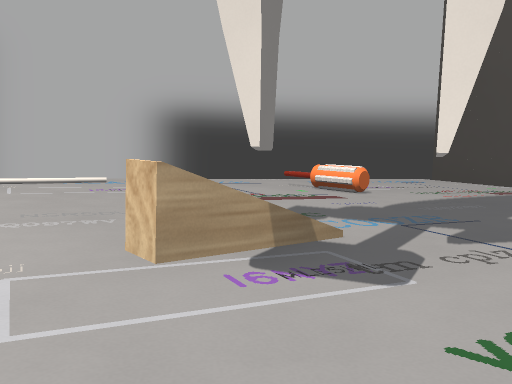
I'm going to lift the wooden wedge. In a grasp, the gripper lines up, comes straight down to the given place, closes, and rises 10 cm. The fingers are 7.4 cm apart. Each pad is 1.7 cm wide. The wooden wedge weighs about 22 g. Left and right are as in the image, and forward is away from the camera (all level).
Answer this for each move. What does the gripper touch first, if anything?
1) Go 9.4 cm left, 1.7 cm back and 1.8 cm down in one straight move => The wooden wedge
